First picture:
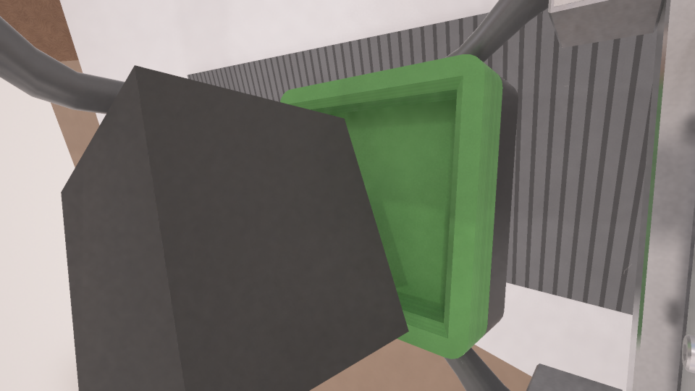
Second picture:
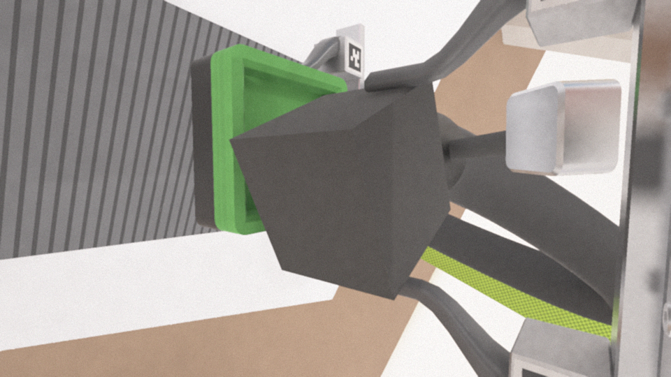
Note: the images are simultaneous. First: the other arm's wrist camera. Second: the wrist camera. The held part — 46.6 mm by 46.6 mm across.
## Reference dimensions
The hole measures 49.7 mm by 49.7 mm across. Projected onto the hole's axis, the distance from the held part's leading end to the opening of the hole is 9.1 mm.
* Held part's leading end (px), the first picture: [303, 246]
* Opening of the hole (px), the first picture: [353, 199]
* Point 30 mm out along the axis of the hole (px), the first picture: [252, 203]
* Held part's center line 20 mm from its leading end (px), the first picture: [231, 257]
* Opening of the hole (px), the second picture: [300, 145]
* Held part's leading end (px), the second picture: [304, 177]
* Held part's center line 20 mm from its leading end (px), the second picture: [349, 178]
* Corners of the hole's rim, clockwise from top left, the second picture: [247, 65], [339, 91], [339, 202], [250, 216]
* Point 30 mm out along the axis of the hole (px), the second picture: [365, 142]
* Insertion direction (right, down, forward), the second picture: [-0.79, -0.05, 0.61]
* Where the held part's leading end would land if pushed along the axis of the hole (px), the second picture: [286, 176]
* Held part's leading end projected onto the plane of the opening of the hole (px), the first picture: [328, 242]

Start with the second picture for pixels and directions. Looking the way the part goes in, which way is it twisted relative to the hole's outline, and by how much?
Counterclockwise, 24°

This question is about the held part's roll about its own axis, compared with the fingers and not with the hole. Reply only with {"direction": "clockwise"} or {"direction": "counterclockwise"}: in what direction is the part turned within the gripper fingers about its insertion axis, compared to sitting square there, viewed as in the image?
{"direction": "counterclockwise"}

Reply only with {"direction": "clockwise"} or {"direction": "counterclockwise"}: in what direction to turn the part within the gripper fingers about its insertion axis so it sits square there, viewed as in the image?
{"direction": "clockwise"}

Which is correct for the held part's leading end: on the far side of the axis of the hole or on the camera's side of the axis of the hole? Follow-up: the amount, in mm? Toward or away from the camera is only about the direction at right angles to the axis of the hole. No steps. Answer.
8 mm to the camera's side

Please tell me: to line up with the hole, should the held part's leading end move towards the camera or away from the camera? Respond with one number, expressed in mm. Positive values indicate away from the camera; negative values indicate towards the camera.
8

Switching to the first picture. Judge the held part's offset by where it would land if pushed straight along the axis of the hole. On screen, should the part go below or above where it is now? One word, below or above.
above
